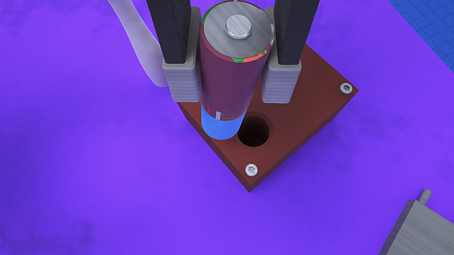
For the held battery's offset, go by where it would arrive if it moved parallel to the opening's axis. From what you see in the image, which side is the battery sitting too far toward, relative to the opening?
The left
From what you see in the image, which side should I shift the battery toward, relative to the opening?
The right
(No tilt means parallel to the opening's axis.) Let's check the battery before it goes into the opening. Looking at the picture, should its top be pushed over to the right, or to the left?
Left
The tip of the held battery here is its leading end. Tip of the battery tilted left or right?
Left
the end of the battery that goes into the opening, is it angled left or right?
left
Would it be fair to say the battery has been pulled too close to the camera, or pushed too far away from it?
pulled
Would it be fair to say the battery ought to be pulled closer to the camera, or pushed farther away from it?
pushed
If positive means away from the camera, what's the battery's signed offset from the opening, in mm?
-3.7 mm
